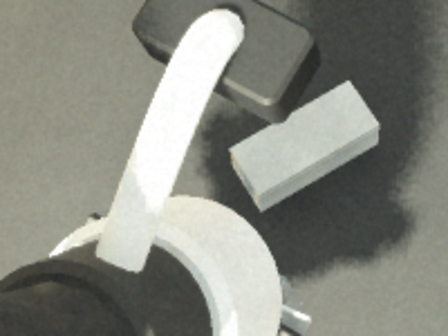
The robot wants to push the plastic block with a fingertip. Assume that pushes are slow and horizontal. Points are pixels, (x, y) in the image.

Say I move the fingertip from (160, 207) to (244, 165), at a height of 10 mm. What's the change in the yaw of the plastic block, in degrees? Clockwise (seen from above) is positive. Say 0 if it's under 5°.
0
